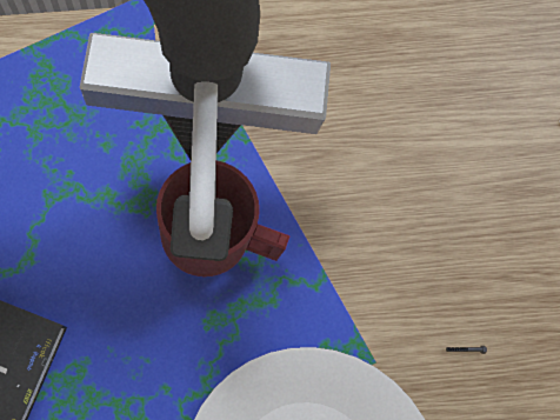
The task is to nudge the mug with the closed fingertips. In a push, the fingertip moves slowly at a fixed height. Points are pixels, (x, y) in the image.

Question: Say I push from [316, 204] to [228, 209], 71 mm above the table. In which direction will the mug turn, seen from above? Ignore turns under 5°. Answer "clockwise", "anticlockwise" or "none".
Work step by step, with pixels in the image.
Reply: In the image, it goes mostly left.
The center of mass is at [212, 226]. Projected to the push's height, it's at [214, 213].
The push's line passes through the center of mass.
Pushing left, through the center of mass, slides it with almost no turn.
Answer: none
